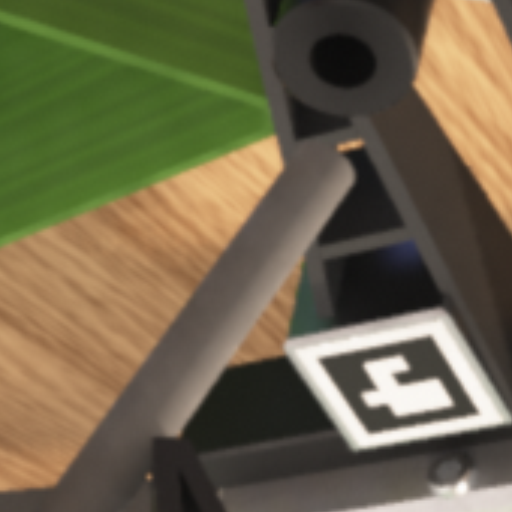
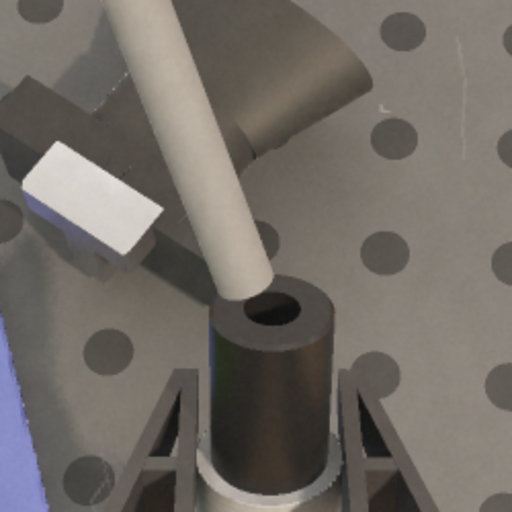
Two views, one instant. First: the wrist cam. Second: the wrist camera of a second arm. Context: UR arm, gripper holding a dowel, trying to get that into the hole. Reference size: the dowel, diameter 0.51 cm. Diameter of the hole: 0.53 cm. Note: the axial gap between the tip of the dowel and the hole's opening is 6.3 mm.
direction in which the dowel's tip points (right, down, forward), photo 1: [0.52, -0.72, 0.47]
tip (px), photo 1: (324, 165)
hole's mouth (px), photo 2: (272, 308)
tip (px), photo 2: (245, 282)
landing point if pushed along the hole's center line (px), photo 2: (245, 339)
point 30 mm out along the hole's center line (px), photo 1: (267, 333)
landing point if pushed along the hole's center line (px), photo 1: (338, 113)
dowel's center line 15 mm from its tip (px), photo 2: (189, 136)

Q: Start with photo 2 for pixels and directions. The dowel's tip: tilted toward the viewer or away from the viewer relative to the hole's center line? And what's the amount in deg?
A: 2° toward

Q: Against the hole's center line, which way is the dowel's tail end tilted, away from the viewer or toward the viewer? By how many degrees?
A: 2° away

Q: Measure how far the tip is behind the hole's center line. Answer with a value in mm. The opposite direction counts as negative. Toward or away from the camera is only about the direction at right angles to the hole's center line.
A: -4.7

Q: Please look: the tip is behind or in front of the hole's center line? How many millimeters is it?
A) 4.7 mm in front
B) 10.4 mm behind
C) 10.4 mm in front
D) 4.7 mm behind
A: A
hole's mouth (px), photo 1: (342, 61)
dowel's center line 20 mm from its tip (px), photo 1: (197, 346)

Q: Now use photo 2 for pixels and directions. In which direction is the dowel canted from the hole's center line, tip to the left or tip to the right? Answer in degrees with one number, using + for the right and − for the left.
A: 18

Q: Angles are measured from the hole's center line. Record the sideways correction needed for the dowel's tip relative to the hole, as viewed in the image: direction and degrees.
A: Left, 18°
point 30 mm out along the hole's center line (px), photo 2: (278, 9)
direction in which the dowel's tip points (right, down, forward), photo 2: [0.30, 0.78, 0.54]

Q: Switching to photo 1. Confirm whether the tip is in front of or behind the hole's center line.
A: behind

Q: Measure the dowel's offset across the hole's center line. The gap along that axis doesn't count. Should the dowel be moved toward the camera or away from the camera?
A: toward the camera
